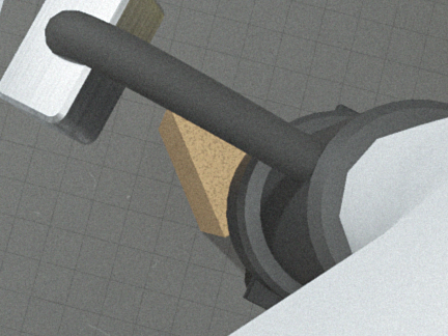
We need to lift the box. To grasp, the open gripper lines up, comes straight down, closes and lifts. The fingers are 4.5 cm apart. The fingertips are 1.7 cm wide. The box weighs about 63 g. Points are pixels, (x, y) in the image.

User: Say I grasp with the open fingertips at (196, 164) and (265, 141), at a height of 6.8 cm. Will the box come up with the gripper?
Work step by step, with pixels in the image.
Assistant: Way in: a finger hits the box at (206, 176).
Answer: No.
